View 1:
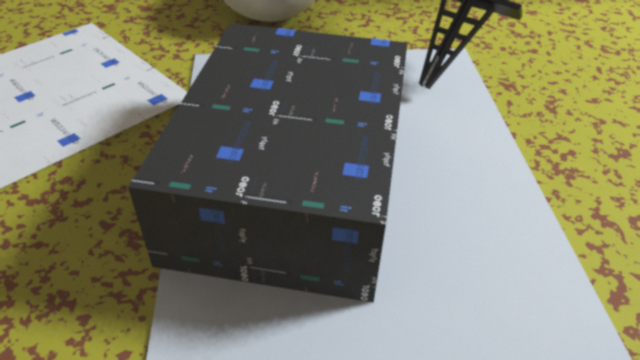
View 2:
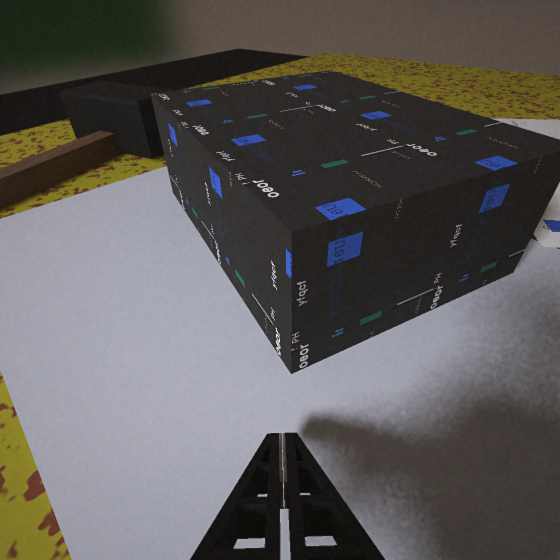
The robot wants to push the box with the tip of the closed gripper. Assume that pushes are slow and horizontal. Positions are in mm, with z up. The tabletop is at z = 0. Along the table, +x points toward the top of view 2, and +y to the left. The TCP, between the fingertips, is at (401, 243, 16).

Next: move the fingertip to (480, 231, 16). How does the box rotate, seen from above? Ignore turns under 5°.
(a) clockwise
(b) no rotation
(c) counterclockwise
b
